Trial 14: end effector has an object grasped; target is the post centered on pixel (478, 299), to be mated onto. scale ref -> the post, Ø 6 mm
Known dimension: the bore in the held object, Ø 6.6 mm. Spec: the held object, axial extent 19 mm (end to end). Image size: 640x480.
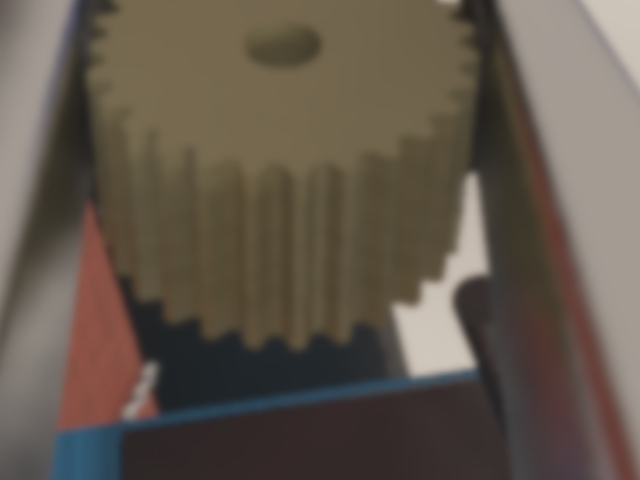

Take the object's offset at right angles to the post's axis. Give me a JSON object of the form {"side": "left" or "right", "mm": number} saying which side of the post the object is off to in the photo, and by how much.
{"side": "left", "mm": 13.9}
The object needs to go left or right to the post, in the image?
Right
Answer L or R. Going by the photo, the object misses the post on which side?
L
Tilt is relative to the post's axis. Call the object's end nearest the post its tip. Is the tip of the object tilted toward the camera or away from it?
toward
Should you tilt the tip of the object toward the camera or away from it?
away
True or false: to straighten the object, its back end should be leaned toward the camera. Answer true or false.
true
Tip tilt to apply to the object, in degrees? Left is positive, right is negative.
-19°
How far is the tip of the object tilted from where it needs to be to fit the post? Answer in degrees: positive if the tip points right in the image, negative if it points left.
-19°
